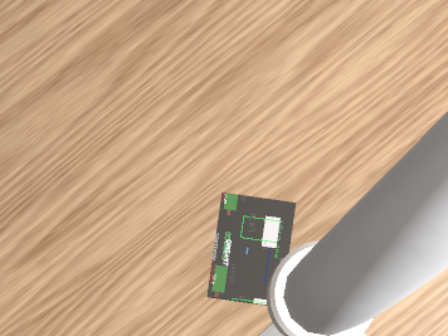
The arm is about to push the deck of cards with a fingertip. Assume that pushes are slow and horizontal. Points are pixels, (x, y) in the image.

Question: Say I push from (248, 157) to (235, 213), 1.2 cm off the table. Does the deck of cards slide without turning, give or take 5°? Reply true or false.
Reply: false
